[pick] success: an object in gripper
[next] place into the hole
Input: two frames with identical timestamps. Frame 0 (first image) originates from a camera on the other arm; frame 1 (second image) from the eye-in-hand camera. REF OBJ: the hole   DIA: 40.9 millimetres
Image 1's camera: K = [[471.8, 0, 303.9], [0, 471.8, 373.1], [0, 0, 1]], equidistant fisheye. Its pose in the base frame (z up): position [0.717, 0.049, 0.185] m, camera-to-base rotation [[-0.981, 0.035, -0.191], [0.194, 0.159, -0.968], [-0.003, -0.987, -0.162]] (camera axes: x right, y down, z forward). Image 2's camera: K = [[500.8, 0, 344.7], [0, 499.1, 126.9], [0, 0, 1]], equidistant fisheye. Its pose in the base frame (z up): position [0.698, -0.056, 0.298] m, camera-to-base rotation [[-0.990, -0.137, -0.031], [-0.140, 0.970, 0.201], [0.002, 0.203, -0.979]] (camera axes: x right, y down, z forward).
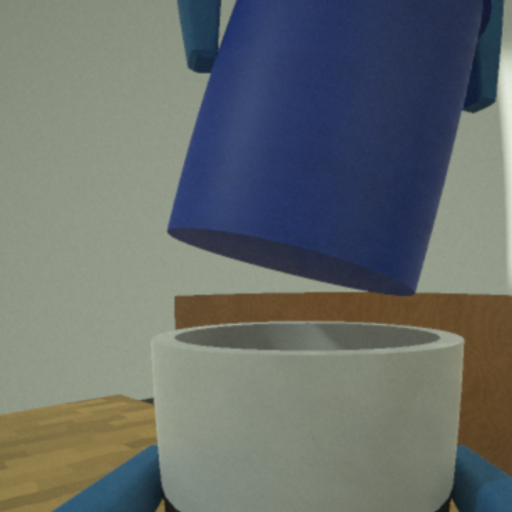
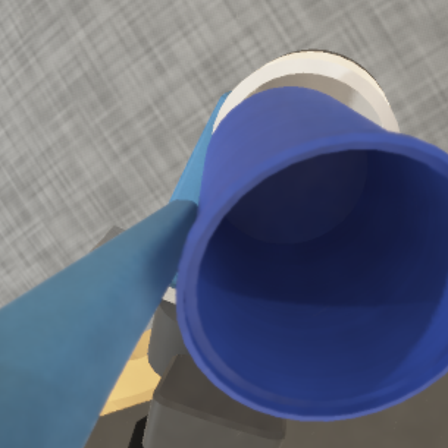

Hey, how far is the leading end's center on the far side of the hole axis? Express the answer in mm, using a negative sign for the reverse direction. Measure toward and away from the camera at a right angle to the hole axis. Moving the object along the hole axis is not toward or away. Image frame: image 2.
1.2

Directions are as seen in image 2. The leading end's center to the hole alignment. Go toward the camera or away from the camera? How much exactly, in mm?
toward, 1.2 mm

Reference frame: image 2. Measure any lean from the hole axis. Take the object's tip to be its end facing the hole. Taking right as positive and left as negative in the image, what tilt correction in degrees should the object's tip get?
14°

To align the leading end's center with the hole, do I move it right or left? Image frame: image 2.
right

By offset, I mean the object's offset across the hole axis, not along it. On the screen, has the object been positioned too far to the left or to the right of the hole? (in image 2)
It has been positioned too far to the left.
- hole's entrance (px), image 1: (307, 332)
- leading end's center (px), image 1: (290, 263)
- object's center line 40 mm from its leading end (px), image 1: (350, 44)
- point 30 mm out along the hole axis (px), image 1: (307, 143)
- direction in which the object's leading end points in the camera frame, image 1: [-0.25, 0.96, 0.11]
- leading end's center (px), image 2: (289, 170)
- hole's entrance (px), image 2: (305, 155)
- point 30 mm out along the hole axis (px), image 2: (292, 199)
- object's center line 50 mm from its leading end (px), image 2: (345, 285)
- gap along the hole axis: 10.7 mm
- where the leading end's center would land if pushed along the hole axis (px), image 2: (294, 156)
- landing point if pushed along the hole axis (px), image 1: (290, 333)

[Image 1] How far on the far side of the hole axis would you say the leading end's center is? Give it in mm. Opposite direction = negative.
-1.2
